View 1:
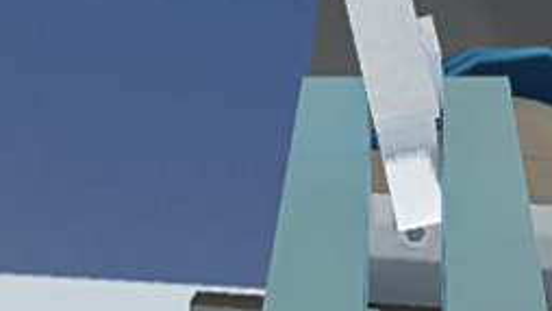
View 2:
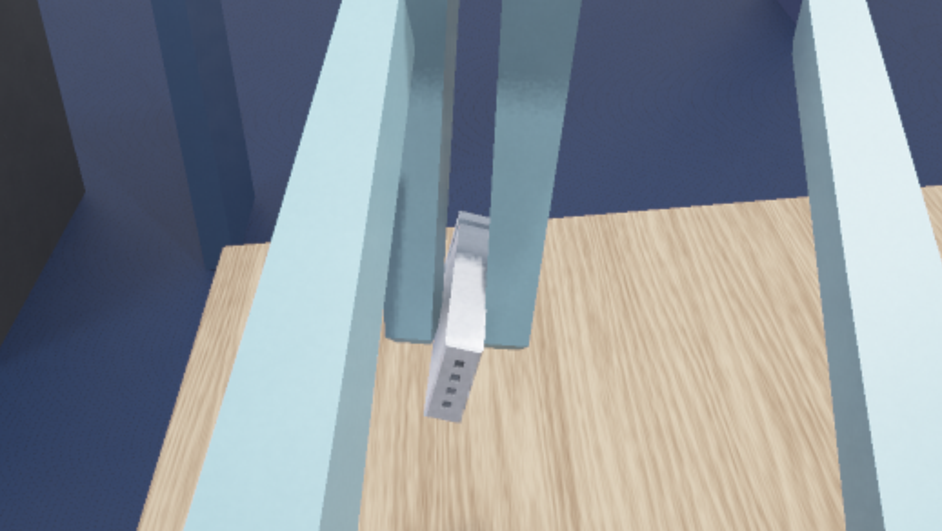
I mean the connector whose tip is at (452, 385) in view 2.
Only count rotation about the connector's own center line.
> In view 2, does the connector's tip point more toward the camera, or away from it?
toward
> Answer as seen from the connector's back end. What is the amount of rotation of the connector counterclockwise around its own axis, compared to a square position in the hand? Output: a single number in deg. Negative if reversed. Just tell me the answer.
+13
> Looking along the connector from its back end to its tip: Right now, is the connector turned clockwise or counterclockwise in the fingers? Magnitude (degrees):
13° counterclockwise
